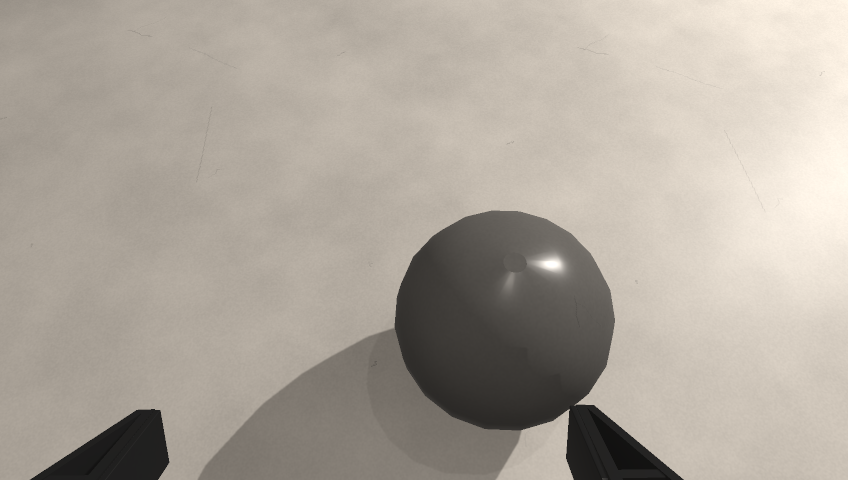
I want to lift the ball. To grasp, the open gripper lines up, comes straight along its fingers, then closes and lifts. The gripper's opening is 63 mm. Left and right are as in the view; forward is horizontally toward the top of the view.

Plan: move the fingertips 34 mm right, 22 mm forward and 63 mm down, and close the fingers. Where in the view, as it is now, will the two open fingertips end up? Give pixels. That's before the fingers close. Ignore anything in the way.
(403, 412) and (636, 409)

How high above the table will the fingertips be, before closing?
16 mm

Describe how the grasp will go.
A finger catches its edge, and pushes it aside.

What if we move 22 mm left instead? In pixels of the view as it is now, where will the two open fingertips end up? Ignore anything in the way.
(28, 436) and (428, 432)

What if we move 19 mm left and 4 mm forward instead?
(53, 413) and (445, 409)
